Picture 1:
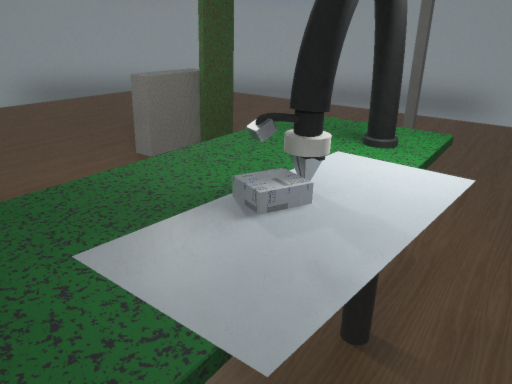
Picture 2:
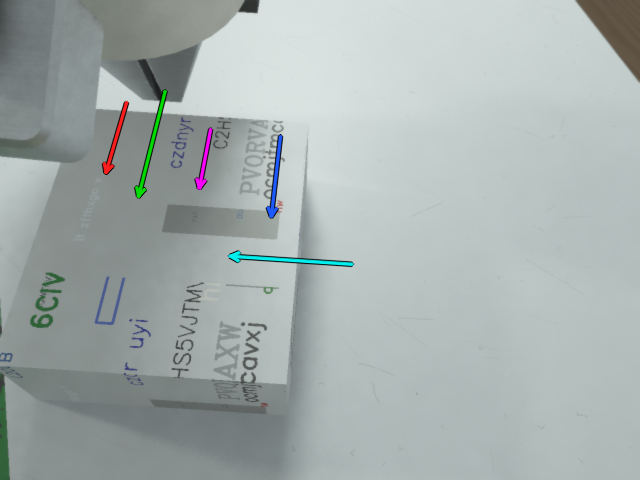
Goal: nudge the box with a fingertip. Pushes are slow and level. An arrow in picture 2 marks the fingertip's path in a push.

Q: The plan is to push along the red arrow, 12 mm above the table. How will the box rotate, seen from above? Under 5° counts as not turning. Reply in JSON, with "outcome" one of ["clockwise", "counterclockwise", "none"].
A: {"outcome": "counterclockwise"}
